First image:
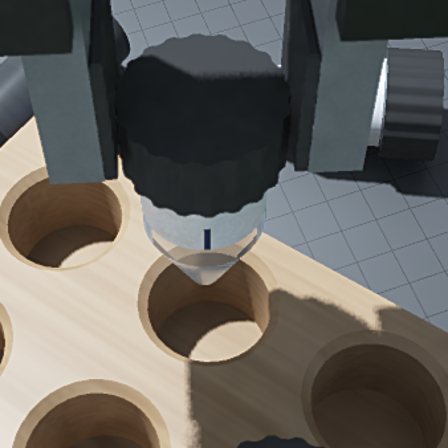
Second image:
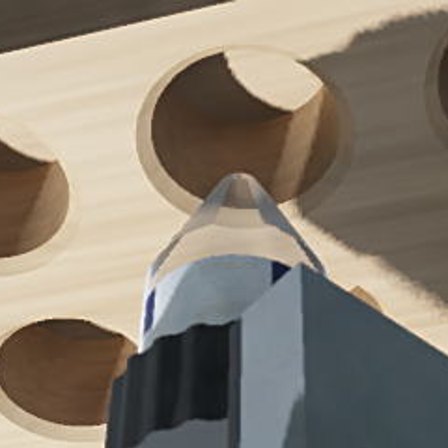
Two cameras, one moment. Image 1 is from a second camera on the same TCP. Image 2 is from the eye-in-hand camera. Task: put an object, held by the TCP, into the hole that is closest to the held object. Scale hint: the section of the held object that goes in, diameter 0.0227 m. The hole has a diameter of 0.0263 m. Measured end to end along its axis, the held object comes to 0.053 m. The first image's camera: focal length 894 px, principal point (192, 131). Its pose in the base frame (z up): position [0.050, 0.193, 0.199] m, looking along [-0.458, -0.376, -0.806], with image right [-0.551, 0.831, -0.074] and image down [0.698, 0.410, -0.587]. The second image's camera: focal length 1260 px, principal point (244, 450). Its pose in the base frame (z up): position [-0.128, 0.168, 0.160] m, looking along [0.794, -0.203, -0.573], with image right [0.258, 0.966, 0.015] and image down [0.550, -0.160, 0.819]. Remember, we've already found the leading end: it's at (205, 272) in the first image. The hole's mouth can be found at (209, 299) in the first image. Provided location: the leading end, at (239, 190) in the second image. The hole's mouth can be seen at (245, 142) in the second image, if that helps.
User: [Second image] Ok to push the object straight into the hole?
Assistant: Yes. It's lined up and straight, so push it straight in.
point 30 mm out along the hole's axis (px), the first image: (208, 217)
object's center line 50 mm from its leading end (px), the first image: (202, 107)
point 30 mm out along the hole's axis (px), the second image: (243, 291)
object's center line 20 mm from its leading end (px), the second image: (237, 293)
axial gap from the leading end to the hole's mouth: 10 mm
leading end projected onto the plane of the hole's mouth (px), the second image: (240, 144)
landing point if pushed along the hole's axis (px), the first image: (205, 298)
